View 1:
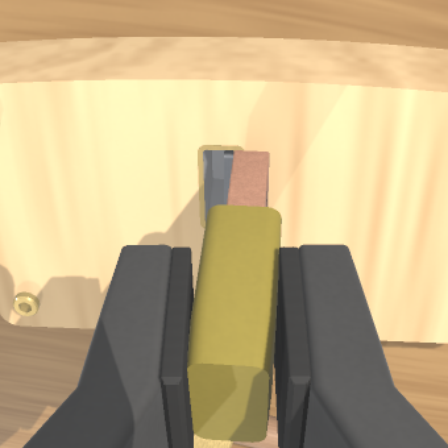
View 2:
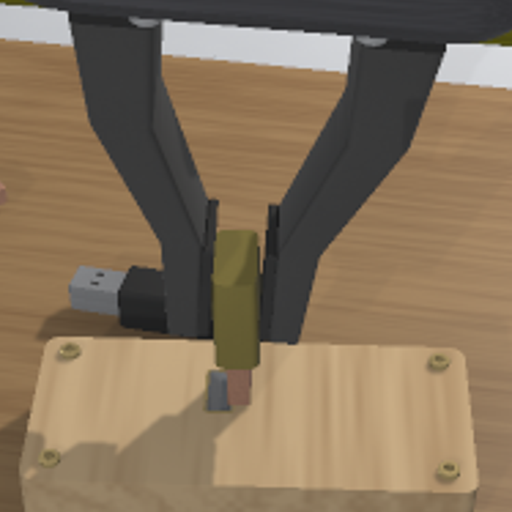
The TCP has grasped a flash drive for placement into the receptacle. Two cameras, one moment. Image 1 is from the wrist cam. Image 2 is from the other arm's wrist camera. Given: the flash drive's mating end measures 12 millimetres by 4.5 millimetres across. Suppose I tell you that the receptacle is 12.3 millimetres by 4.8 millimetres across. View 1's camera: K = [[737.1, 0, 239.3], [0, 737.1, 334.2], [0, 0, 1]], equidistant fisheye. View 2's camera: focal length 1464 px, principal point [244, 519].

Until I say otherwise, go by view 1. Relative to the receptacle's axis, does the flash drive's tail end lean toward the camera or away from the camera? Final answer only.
away

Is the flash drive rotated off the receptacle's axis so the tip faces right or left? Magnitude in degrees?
right, 1°

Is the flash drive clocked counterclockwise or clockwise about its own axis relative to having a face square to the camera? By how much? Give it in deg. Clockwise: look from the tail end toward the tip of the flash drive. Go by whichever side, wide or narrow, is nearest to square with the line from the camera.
counterclockwise, 4°

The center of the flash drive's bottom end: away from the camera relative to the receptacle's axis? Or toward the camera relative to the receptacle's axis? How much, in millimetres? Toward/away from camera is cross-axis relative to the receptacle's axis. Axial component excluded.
toward, 1.8 mm
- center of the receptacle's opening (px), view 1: [222, 189]
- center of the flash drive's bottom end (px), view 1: [251, 185]
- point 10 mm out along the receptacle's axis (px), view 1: [215, 234]
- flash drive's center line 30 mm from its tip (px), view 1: [232, 374]
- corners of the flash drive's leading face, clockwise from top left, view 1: [234, 148], [269, 150], [267, 218], [235, 217]
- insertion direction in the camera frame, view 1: [0.06, -0.71, 0.71]
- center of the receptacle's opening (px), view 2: [220, 391]
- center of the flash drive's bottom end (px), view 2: [240, 383]
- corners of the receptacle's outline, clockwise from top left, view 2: [209, 371], [233, 372], [230, 411], [206, 410]
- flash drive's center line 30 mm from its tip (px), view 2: [236, 273]
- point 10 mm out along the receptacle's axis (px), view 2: [219, 351]
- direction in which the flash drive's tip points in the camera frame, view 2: [0.02, 0.61, 0.80]
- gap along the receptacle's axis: 1.0 mm
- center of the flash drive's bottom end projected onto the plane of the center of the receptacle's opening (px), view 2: [240, 387]
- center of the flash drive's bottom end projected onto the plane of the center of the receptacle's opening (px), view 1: [251, 181]

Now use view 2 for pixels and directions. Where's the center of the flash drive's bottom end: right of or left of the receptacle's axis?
right

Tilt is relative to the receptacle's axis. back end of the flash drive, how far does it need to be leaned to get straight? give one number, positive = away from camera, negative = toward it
+8°

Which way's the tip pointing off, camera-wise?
Away from the camera.
